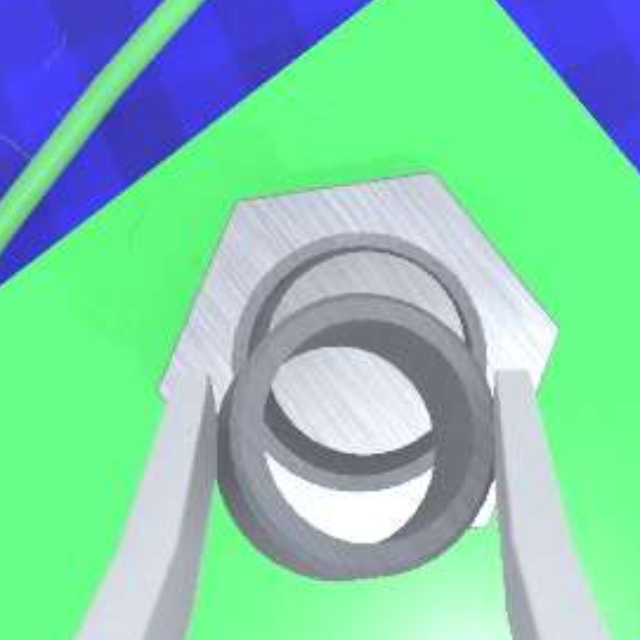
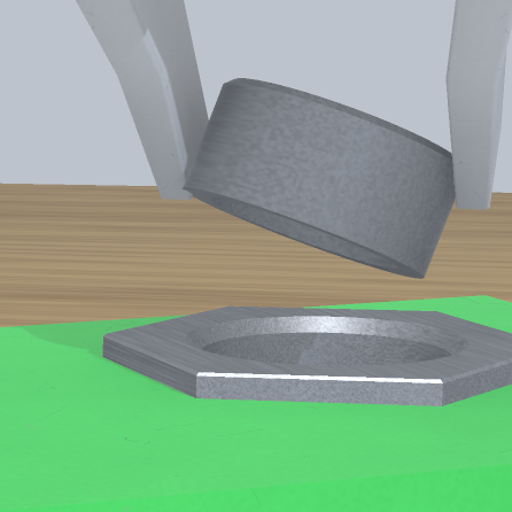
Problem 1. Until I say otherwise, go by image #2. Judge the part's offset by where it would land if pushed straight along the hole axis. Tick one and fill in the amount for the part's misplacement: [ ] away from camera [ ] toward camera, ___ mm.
Toward camera, 9.6 mm
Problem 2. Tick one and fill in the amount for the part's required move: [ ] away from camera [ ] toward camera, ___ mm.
Away from camera, 9.6 mm
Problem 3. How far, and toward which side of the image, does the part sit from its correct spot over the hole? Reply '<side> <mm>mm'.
left 3.5mm
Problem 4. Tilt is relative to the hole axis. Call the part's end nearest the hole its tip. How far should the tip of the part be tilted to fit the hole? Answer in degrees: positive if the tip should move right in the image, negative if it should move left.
+19.6°
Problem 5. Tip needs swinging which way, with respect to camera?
Away from the camera.
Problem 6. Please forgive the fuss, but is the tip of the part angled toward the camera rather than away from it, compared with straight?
Yes
